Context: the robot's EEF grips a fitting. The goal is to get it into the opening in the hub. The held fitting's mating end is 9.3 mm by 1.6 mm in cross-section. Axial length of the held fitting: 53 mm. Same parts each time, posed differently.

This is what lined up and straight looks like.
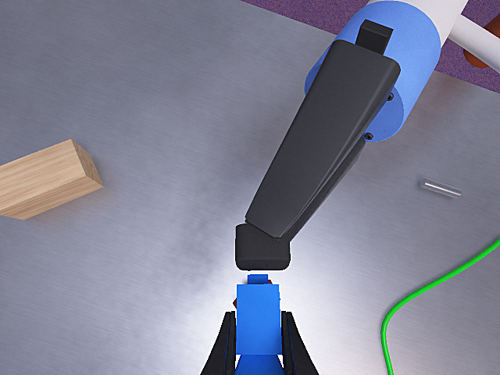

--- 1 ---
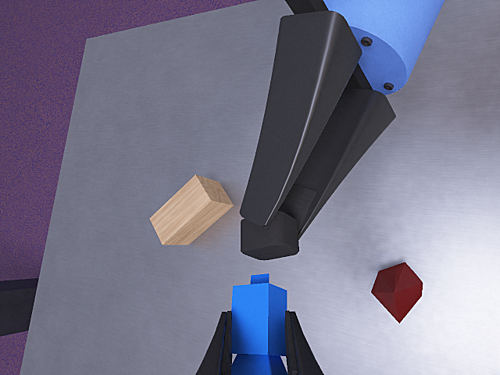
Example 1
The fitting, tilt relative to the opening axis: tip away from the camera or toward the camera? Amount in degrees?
0 deg
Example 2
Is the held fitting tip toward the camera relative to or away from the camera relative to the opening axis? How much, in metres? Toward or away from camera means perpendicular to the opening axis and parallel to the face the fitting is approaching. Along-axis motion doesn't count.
0.008 m toward
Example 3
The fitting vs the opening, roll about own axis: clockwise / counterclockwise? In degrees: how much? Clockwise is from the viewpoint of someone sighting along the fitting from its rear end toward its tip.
4 deg clockwise
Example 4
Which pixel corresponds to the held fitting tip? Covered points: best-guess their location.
(260, 274)
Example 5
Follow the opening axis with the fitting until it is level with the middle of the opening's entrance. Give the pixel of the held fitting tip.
(260, 249)
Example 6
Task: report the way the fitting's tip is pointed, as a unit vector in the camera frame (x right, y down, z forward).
[0.04, -0.89, 0.46]

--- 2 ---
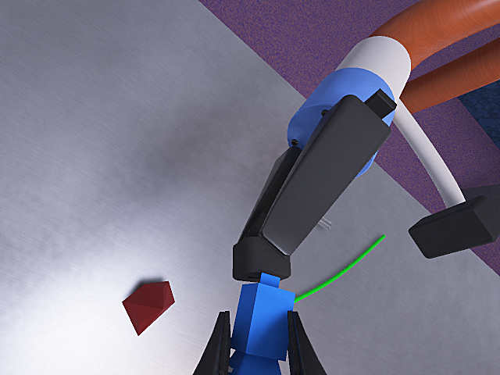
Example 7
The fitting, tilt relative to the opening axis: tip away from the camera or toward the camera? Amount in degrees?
3 deg toward
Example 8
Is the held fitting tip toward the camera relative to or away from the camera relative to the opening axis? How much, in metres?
0.011 m toward
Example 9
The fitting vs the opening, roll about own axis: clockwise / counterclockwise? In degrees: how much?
1 deg counterclockwise
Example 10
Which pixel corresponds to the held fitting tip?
(270, 275)
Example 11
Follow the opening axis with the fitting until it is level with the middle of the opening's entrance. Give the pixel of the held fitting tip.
(270, 272)
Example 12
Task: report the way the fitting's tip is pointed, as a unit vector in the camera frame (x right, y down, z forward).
[0.20, -0.90, 0.39]

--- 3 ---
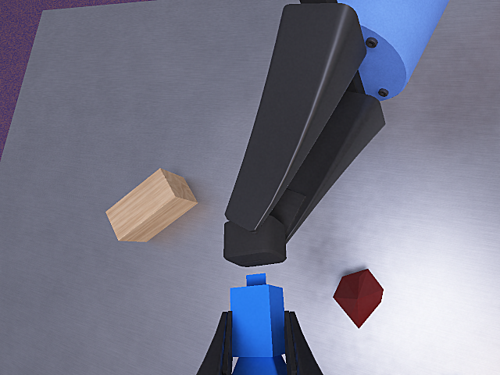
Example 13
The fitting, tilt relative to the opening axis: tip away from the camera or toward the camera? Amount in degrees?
4 deg toward
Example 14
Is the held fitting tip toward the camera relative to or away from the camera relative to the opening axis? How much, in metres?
0.002 m away
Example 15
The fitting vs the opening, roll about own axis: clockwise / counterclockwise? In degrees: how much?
2 deg clockwise
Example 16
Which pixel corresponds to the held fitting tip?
(256, 274)
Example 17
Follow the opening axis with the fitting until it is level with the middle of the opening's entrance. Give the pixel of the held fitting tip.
(256, 262)
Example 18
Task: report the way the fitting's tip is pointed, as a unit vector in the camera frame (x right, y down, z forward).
[-0.04, -0.92, 0.38]

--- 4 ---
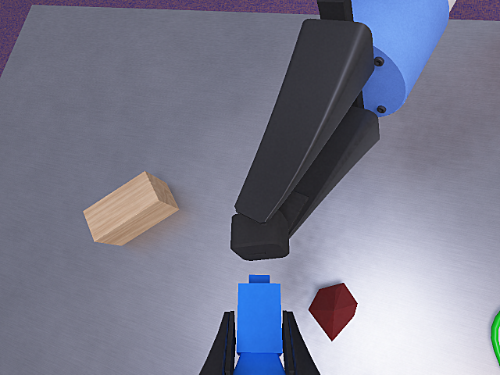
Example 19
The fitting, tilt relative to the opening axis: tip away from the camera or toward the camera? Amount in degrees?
1 deg away
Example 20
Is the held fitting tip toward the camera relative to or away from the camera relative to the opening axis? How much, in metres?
0.001 m away
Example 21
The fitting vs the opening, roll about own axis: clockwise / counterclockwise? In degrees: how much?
19 deg clockwise
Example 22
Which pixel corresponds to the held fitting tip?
(259, 275)
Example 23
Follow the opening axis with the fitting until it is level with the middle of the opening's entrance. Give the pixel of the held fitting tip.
(259, 254)
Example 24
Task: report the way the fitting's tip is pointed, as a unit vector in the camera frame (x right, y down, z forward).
[0.02, -0.86, 0.51]

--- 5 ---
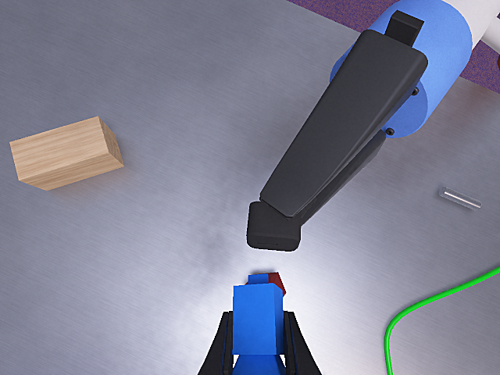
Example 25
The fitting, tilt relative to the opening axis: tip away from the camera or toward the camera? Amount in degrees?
0 deg
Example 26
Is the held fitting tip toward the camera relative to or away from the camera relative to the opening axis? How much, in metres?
0.001 m away
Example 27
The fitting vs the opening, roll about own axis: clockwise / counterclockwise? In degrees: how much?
16 deg counterclockwise
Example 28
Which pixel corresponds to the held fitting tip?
(258, 274)
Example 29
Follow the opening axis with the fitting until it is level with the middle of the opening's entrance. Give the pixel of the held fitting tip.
(261, 244)
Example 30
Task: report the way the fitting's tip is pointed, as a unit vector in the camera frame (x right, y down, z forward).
[0.00, -0.89, 0.45]

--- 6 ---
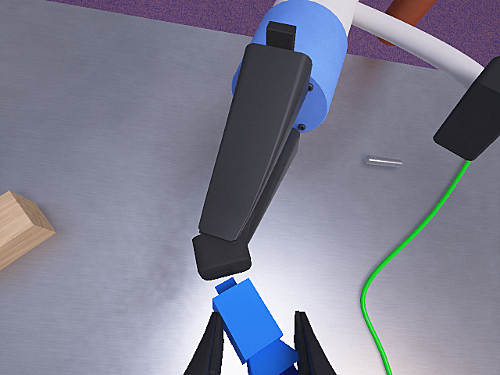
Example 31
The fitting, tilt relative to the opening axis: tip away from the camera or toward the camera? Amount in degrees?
2 deg away
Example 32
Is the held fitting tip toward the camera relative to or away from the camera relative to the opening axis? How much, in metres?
0.002 m toward
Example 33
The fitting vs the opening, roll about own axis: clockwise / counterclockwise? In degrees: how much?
8 deg clockwise
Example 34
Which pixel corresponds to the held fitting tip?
(223, 282)
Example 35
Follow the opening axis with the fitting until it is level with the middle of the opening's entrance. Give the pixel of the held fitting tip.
(221, 271)
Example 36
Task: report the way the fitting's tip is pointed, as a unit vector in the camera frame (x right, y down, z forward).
[-0.52, -0.73, 0.44]

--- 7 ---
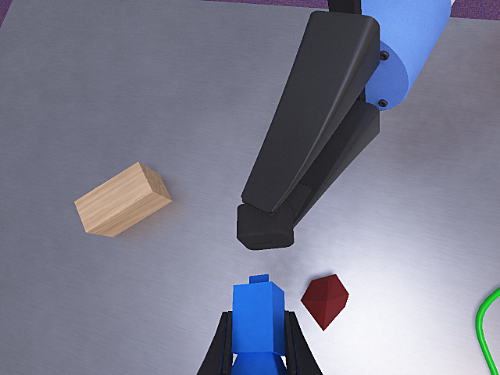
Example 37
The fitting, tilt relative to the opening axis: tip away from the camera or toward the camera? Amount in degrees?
3 deg away
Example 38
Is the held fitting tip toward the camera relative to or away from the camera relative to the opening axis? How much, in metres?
0.001 m away
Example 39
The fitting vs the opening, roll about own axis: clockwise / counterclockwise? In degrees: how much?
4 deg counterclockwise
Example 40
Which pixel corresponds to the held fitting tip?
(259, 275)
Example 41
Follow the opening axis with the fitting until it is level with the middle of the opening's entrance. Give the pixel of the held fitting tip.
(259, 244)
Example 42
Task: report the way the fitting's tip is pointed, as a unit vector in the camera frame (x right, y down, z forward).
[0.02, -0.85, 0.53]
